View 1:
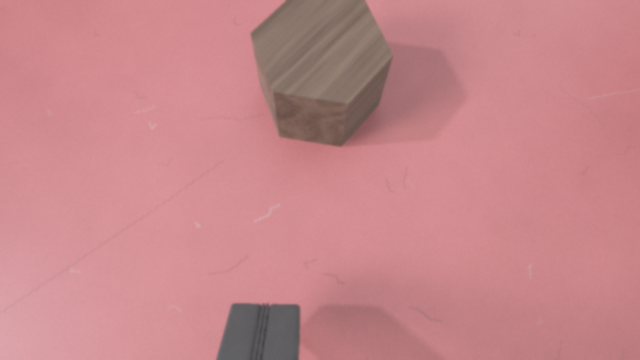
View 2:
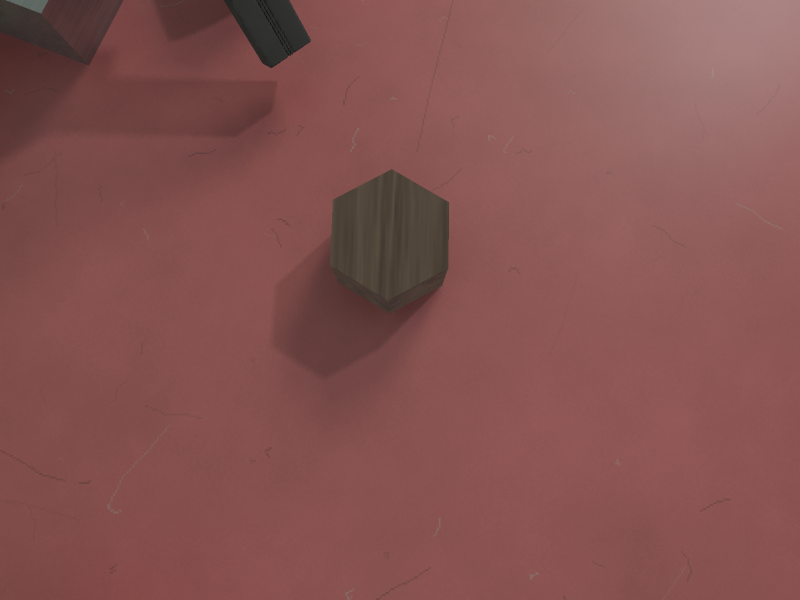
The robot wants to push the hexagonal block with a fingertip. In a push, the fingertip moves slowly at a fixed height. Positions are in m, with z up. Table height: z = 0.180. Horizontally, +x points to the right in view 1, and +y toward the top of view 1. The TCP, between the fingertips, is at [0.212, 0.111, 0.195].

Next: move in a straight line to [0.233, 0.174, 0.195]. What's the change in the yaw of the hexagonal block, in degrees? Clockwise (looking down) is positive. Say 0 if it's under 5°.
-20
